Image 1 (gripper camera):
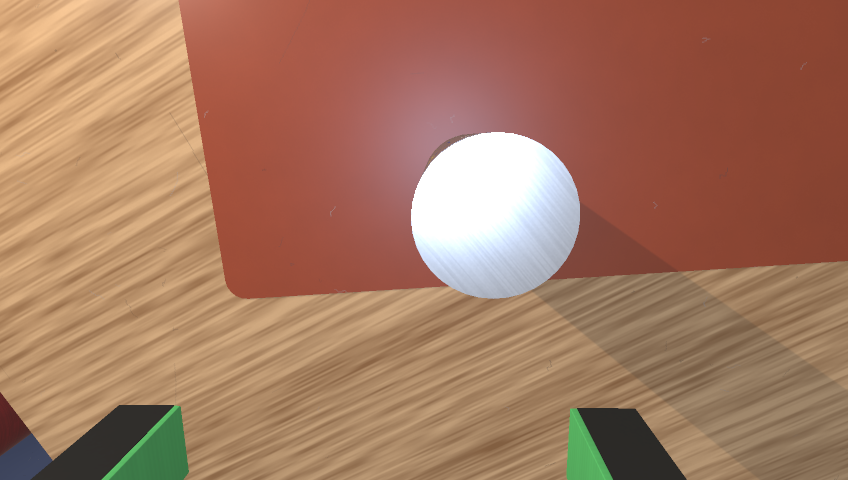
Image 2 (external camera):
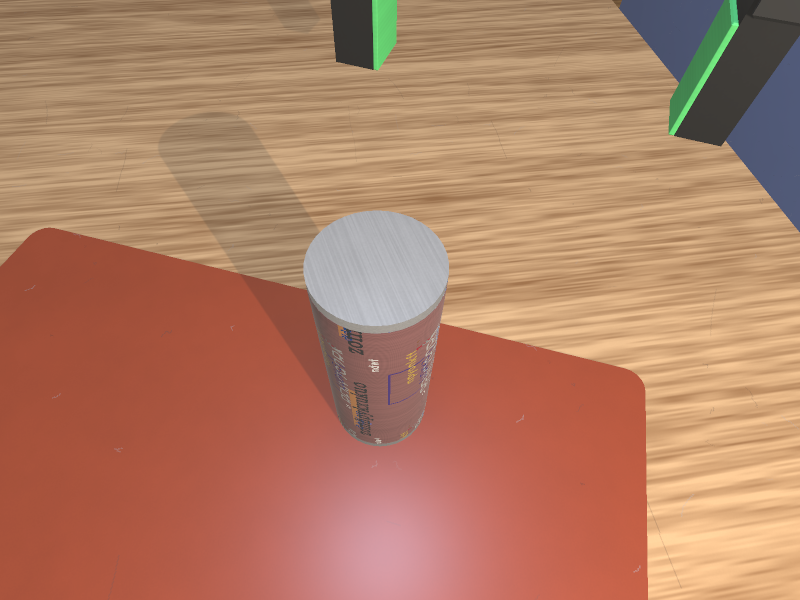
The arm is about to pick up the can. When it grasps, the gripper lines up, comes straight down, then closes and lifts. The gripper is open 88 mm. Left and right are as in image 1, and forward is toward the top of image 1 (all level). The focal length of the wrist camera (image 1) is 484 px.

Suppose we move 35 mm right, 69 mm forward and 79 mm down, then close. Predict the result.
It slips out as the fingers close.

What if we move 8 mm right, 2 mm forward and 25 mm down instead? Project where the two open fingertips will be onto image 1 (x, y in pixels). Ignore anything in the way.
[258, 378] and [573, 380]

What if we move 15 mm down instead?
[215, 403] and [552, 405]

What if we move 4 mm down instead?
[193, 429] and [563, 432]

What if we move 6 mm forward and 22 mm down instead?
[224, 370] and [547, 371]
